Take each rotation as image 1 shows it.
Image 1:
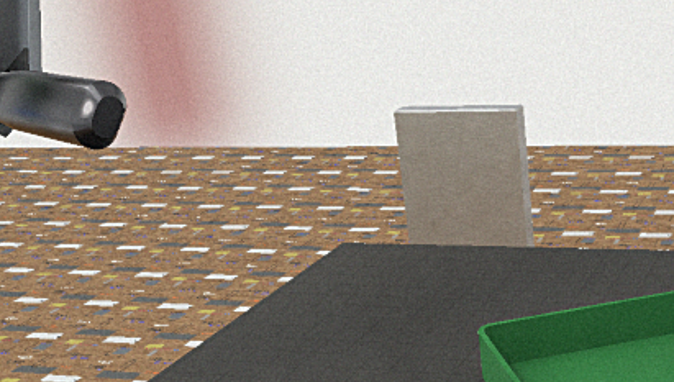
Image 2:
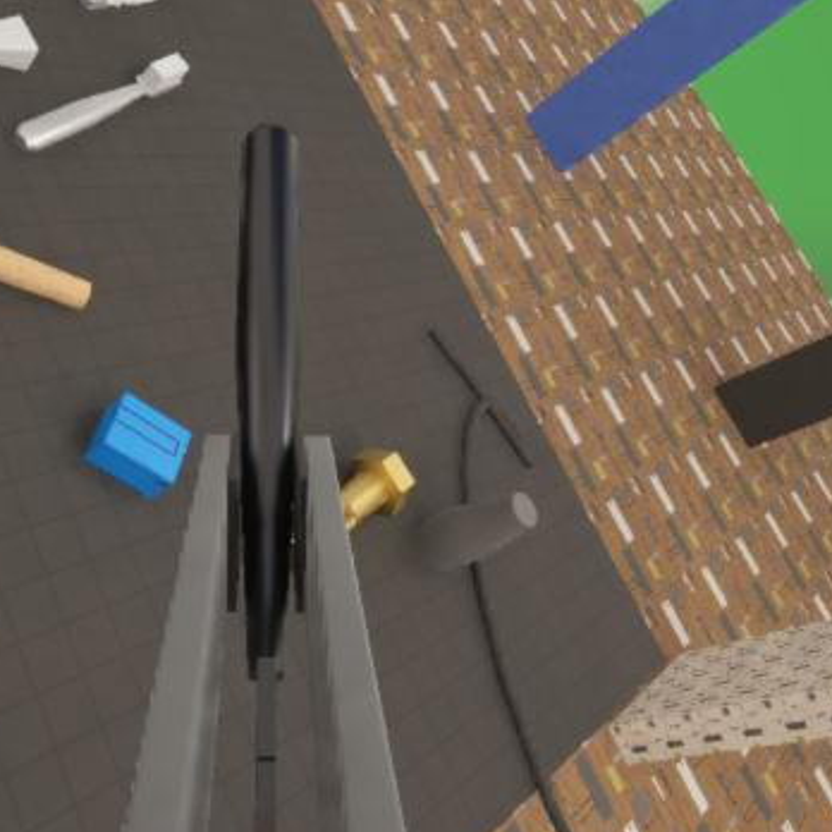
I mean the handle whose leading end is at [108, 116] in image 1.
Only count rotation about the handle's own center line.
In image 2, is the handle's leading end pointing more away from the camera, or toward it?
away
